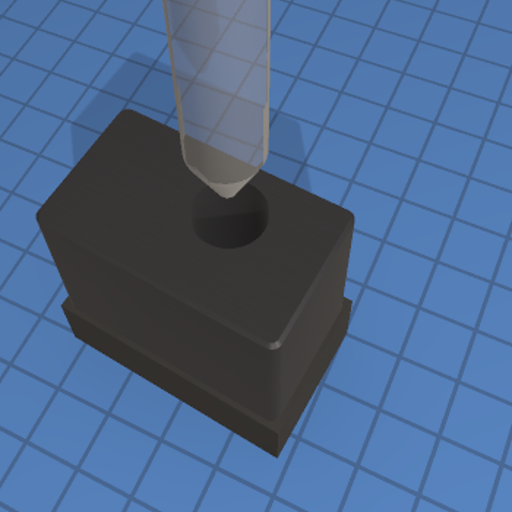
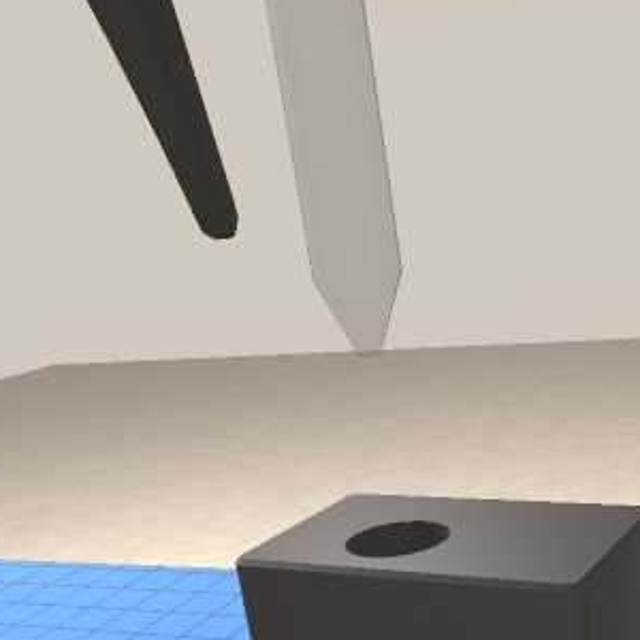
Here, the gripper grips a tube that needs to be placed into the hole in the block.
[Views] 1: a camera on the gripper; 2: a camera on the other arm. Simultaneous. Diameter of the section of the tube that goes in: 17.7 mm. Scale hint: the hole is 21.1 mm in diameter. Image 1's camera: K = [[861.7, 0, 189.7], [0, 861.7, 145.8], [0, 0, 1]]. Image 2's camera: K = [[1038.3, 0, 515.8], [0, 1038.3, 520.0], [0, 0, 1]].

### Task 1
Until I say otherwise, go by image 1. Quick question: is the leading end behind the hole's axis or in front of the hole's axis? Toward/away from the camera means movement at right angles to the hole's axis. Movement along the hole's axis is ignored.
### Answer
In front
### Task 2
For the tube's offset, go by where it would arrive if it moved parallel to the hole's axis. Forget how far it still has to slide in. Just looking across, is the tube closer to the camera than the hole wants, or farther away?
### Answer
closer
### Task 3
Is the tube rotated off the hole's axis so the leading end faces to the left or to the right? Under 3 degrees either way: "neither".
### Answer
neither
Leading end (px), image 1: (227, 189)
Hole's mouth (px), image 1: (229, 213)
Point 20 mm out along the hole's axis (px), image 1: (226, 170)
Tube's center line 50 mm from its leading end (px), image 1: (218, 33)
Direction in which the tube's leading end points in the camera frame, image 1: [0.07, 0.58, 0.81]
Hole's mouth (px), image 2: (397, 538)
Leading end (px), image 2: (370, 355)
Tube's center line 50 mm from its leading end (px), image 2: (328, 89)
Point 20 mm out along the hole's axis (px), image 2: (383, 441)
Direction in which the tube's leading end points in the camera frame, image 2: [0.11, 0.95, 0.31]
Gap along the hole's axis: 34.4 mm
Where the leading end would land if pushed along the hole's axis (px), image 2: (393, 516)
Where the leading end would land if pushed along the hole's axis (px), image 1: (233, 263)
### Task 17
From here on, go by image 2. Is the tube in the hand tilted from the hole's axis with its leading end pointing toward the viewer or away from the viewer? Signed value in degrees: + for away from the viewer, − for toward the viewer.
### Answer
-1
